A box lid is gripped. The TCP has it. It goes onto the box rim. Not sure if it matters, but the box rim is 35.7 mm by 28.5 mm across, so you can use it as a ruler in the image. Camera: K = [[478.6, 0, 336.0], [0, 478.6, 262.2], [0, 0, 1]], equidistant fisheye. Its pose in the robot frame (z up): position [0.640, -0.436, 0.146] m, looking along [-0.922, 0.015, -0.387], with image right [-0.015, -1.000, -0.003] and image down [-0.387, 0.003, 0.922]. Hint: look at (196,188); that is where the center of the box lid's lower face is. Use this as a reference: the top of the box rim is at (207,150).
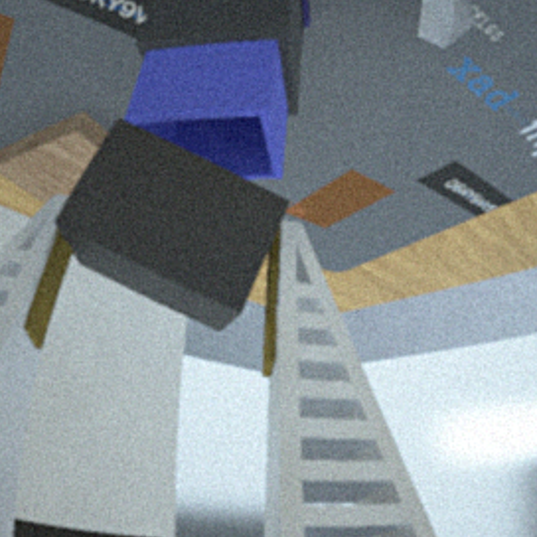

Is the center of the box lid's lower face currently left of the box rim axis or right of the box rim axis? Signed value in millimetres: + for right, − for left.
-1.1

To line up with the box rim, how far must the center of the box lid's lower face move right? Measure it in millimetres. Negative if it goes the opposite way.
1.1

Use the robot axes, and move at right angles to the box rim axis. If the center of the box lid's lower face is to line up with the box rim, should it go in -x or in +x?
-x

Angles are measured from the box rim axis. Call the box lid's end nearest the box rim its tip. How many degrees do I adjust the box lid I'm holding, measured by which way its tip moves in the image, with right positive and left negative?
-18°

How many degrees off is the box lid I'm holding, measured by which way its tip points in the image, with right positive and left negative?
18°

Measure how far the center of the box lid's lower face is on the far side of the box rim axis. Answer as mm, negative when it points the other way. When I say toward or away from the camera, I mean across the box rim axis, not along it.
-2.7

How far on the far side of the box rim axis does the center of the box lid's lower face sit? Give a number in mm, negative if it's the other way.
-2.7

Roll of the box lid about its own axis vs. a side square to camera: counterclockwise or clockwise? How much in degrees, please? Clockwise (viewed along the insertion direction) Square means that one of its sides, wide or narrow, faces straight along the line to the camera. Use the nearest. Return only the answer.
6° counterclockwise

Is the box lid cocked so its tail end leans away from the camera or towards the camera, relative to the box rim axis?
Away

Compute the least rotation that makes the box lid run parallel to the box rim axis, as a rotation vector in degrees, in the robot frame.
[19, 0, 0]

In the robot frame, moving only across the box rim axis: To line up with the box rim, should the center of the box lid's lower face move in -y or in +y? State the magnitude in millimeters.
0.1 mm -y

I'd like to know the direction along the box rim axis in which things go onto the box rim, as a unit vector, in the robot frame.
[0.00, 0.00, -1.00]

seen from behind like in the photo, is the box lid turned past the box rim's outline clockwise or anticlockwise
clockwise

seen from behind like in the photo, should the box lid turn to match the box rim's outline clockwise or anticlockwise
anticlockwise

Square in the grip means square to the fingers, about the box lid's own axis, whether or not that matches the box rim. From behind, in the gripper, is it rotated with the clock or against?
with

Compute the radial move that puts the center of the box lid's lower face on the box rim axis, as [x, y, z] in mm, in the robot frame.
[-2.9, -0.1, 0.0]

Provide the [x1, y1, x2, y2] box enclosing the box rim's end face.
[123, 110, 282, 182]

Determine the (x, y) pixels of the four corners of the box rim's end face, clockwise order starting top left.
(123,120), (268,110), (282,178), (160,182)

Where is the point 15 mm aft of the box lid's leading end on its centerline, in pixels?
(167,243)

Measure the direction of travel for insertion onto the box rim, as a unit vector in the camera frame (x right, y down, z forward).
[0.00, -0.92, 0.39]

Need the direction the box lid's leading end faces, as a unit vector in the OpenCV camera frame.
[0.33, -0.87, 0.36]

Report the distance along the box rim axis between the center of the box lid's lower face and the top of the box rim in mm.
13.2 mm

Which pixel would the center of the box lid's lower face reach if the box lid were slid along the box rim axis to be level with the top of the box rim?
(204,143)

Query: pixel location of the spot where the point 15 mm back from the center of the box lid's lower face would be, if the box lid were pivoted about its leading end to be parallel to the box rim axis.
(187,246)

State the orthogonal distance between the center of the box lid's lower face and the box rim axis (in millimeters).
2.9
